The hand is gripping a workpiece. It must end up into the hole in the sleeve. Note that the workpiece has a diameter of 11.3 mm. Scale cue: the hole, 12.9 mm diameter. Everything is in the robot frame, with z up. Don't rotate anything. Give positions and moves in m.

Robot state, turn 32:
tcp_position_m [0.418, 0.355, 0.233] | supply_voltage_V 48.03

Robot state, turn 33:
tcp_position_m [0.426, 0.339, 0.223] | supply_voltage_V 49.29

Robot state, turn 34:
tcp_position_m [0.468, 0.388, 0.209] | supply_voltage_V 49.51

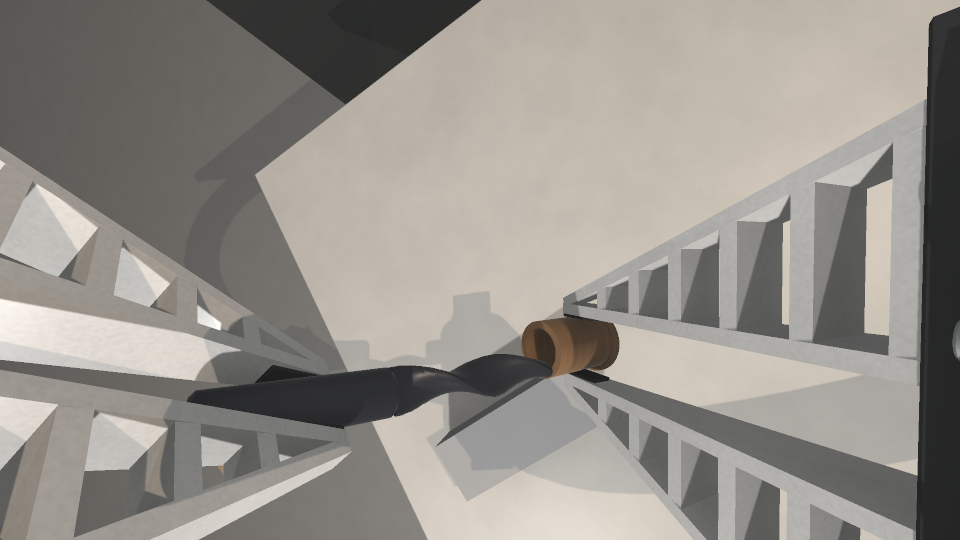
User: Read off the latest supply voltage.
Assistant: 49.51 V
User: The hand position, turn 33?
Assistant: [0.426, 0.339, 0.223]
